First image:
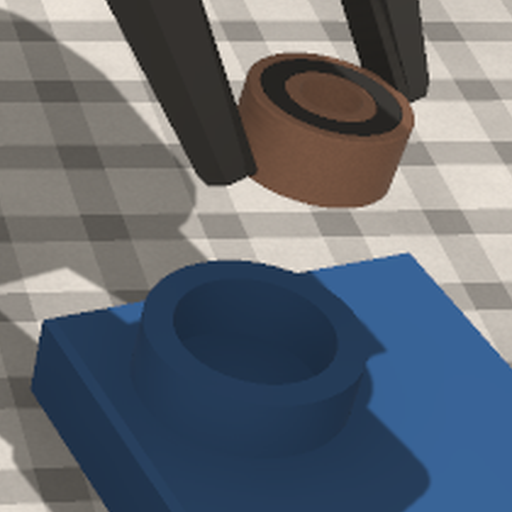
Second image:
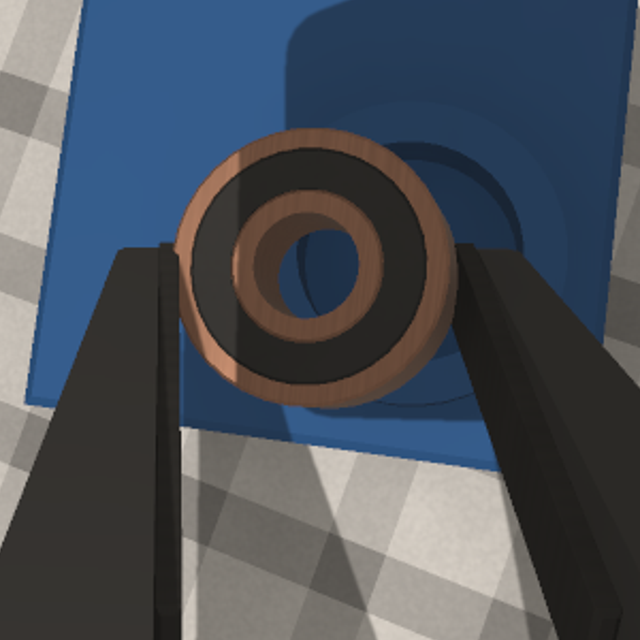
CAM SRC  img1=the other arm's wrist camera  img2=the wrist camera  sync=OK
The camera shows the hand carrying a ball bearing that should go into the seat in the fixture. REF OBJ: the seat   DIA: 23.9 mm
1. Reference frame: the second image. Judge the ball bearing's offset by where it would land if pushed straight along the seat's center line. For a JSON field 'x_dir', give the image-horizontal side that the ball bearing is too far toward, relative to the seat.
left
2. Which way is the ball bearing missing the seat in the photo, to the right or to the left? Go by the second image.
It's missing it to the left.
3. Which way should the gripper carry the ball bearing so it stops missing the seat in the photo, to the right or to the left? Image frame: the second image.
It should carry it to the right.
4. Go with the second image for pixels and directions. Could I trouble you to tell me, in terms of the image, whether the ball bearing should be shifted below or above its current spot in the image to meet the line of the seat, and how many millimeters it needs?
Above, 5.5 mm
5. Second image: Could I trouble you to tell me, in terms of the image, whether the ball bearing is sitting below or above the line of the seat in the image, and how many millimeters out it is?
Below, 5.5 mm
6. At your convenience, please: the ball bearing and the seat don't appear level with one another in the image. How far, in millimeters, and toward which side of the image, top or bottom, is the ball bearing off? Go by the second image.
Toward the bottom, 5.5 mm
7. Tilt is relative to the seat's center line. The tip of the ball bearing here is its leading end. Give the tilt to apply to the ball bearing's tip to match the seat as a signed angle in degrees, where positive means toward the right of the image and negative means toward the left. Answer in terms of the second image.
-6°
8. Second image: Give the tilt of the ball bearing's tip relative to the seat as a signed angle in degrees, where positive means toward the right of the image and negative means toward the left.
+6°
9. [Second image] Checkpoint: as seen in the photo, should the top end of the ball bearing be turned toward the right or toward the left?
right
